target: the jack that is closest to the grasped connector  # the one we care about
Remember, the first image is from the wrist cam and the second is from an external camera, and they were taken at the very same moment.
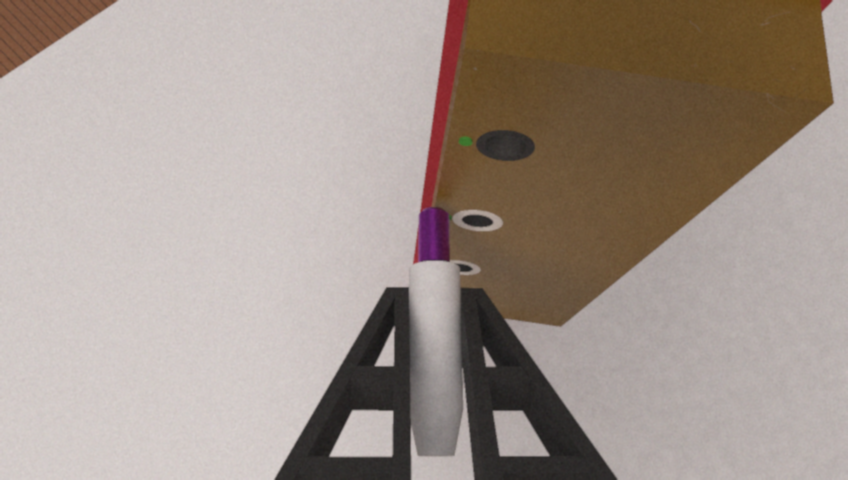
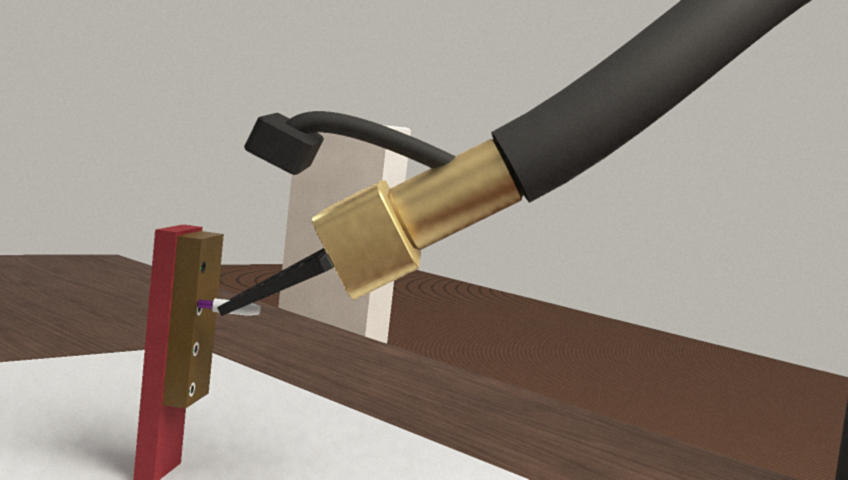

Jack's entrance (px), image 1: [477, 220]
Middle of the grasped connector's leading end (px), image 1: [433, 211]
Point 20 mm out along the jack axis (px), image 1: [466, 324]
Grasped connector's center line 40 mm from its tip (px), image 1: [436, 446]
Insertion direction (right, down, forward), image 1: [0.13, -0.92, 0.36]
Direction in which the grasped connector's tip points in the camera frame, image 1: [0.00, -0.93, 0.37]
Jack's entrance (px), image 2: [199, 308]
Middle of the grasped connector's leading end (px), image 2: [197, 303]
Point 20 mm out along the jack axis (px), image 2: [228, 312]
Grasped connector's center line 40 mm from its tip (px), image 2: [257, 309]
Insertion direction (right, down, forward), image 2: [-0.98, -0.13, 0.14]
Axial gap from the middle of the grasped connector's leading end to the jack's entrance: 1.5 mm
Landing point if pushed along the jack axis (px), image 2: [195, 303]
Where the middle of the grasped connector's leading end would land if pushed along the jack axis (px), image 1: [434, 203]
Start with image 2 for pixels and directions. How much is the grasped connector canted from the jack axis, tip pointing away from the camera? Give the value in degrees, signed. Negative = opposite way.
-7
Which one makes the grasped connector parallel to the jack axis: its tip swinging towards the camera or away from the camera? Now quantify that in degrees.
Away, 7 deg
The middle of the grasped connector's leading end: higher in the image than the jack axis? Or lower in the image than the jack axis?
Higher
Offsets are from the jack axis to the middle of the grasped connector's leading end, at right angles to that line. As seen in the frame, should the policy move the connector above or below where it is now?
Below
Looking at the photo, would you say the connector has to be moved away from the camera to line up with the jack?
Yes
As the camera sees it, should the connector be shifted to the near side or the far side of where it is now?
the far side
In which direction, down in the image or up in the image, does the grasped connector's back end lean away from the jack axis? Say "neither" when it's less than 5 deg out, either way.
neither
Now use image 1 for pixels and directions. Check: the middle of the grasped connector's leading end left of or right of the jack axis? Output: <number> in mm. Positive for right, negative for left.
-8.2
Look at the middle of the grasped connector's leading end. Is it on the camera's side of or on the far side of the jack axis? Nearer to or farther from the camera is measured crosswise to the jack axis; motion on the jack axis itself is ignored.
Camera's side
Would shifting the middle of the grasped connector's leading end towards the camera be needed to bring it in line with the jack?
No
